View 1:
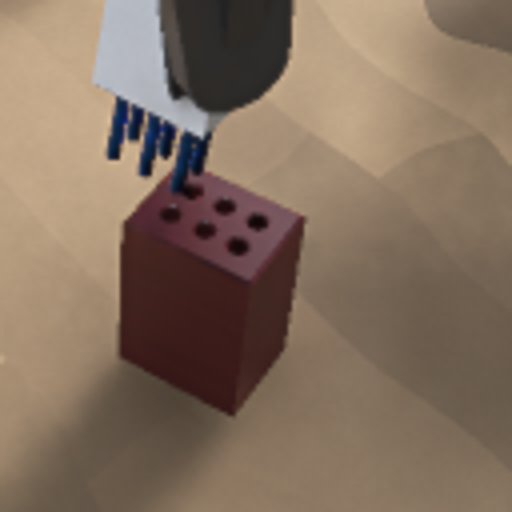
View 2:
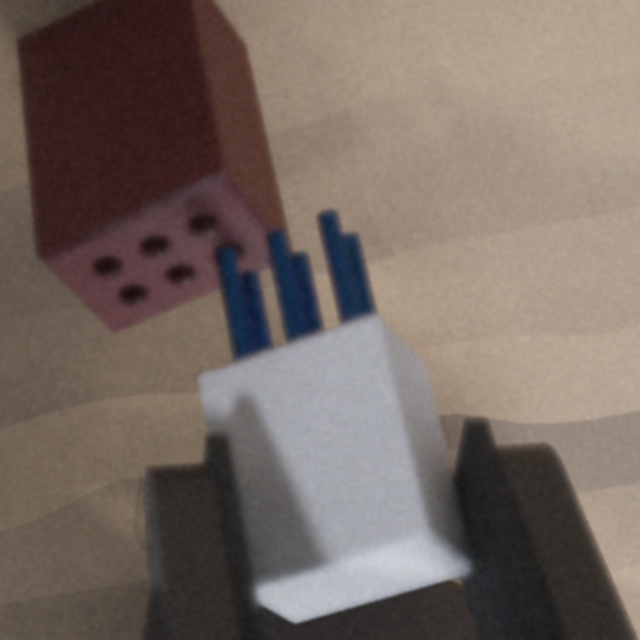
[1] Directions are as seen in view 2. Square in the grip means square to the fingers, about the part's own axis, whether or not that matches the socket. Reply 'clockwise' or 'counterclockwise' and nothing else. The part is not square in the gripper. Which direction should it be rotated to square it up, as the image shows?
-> clockwise
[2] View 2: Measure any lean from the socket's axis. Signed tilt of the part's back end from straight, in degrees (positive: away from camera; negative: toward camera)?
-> +9°
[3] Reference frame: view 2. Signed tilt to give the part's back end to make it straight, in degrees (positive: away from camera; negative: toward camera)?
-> -9°
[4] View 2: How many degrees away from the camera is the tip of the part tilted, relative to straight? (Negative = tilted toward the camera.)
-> -9°
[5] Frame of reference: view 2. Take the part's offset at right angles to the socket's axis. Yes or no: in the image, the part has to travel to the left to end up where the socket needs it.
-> Yes
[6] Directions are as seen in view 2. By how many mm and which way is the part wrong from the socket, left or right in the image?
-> 8 mm right
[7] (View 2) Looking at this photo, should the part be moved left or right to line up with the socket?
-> It should be moved left.
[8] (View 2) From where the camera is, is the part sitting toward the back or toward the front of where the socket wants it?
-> front
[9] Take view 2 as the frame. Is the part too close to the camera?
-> Yes.
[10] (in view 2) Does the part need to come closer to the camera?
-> No.
